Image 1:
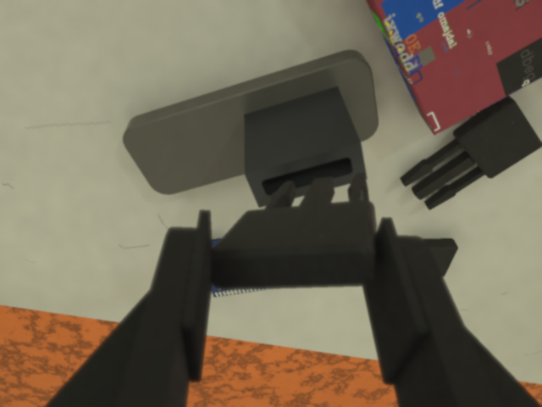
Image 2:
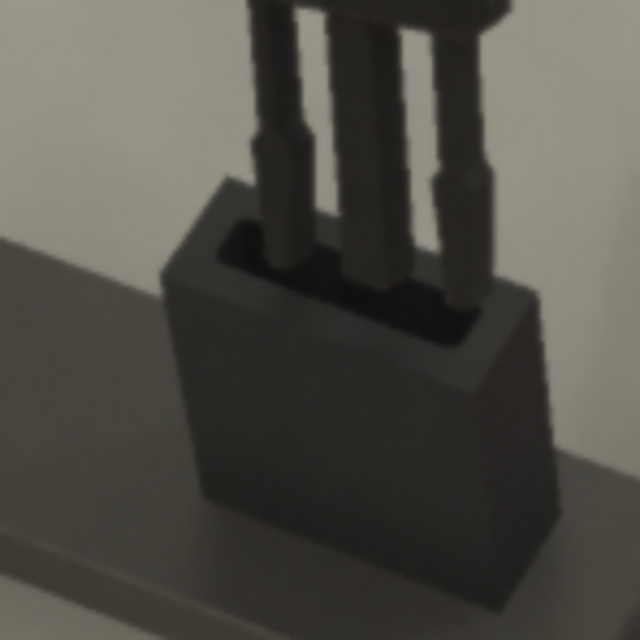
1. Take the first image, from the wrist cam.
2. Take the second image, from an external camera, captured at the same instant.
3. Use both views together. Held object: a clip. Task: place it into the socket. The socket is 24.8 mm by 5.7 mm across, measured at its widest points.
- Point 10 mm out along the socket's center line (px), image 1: (311, 200)
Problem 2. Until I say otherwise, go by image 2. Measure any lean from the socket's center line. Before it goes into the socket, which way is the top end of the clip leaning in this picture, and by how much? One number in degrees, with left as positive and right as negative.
-4°
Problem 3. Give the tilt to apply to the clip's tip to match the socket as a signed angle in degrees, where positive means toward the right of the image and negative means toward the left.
+4°
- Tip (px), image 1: (325, 185)
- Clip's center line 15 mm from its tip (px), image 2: (369, 118)
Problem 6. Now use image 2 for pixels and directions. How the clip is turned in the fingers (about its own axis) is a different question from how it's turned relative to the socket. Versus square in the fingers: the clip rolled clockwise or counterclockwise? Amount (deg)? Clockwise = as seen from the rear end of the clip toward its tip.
14° counterclockwise
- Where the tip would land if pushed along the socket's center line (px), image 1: (322, 176)
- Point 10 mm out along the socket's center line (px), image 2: (337, 210)
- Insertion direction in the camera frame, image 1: [-0.06, -0.67, 0.74]
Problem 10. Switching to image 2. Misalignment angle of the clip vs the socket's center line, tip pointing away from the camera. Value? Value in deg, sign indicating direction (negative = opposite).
-27
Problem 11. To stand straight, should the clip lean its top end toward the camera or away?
toward
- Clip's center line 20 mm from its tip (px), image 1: (312, 211)
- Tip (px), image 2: (380, 278)
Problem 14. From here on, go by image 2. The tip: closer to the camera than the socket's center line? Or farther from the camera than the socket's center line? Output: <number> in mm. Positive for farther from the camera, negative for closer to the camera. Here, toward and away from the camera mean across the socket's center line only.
-3.3
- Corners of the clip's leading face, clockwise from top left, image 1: (285, 181), (364, 172), (366, 189), (288, 196)
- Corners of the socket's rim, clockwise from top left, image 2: (241, 213), (487, 305), (456, 352), (210, 259)
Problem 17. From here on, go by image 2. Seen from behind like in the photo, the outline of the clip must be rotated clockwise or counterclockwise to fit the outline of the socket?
counterclockwise
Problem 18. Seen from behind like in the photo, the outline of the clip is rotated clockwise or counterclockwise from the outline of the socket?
clockwise
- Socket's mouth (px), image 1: (306, 177)
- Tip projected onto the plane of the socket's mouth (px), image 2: (384, 307)
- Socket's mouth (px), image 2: (348, 282)
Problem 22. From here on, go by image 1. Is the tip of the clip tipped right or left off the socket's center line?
Right
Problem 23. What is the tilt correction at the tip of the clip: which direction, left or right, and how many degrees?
Left, 13°
